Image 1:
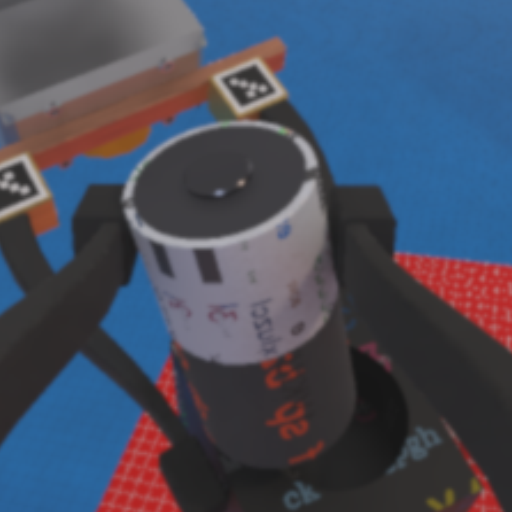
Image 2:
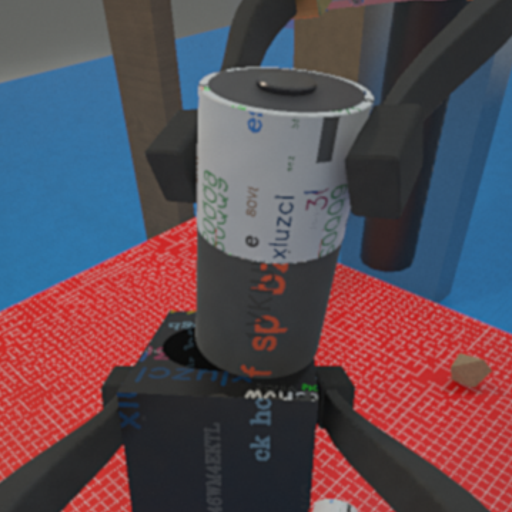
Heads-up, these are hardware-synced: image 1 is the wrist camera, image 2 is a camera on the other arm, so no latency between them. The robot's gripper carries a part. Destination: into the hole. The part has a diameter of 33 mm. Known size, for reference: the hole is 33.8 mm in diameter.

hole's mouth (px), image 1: (330, 412)
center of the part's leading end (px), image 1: (277, 399)
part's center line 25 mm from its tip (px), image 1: (256, 321)
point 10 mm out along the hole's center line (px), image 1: (334, 391)
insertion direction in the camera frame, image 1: [0.00, 0.63, 0.77]
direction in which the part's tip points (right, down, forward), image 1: [0.19, 0.77, 0.61]
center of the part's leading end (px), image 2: (257, 336)
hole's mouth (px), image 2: (221, 344)
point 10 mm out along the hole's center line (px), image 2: (220, 311)
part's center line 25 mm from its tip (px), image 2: (266, 254)
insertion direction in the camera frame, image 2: [0.01, 0.90, 0.43]
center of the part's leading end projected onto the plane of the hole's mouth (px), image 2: (256, 353)
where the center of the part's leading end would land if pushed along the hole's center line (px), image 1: (276, 409)
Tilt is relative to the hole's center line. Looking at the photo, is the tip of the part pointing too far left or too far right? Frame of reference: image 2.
It's pointing too far left.
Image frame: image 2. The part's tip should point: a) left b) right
b
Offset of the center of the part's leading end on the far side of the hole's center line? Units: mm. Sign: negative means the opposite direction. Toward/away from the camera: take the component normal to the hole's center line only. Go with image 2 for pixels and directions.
-6.2
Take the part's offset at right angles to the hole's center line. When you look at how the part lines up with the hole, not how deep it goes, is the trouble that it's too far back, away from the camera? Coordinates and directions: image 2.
No
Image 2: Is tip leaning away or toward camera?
away
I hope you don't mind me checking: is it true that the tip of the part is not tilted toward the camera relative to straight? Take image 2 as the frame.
Yes
